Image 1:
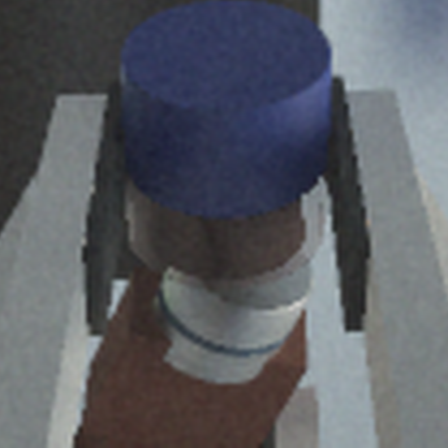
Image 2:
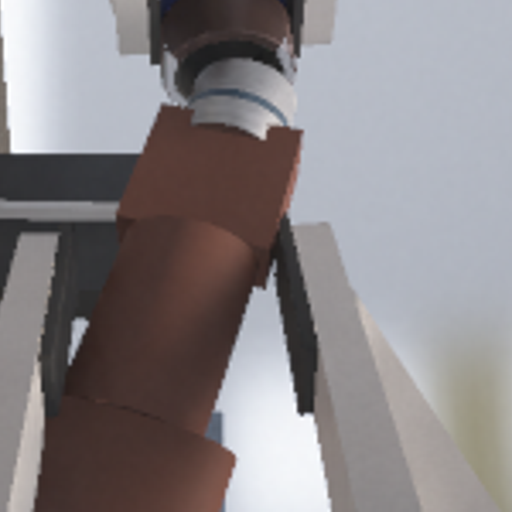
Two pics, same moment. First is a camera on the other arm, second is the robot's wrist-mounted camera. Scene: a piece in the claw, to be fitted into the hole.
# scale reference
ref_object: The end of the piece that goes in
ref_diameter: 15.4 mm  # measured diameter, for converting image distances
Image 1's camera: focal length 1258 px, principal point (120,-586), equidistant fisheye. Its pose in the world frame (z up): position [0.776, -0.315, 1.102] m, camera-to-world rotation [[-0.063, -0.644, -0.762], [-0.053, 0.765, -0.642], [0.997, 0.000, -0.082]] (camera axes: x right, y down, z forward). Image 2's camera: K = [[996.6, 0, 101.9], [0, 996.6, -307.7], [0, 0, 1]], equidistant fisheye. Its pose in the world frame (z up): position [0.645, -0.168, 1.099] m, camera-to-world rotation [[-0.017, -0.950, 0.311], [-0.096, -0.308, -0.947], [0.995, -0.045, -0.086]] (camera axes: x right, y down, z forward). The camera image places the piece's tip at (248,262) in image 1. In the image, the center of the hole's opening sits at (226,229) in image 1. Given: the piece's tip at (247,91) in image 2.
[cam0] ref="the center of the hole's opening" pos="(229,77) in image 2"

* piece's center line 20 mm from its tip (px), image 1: (190,372)
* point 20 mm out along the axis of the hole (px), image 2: (238,182)
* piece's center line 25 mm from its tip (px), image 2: (200,227)
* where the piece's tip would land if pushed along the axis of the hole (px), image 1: (248,236)

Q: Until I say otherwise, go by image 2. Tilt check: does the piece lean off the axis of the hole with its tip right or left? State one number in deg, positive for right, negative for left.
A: 18.3

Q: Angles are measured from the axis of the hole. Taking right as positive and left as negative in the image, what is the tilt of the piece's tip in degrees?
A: 18.3°
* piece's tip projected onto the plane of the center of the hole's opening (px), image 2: (244,71)
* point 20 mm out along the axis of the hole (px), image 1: (225,350)
